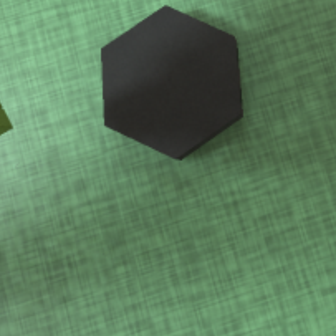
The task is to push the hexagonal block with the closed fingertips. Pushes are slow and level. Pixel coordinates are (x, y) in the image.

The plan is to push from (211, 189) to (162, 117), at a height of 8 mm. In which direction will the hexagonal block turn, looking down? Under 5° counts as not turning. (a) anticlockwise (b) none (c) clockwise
c
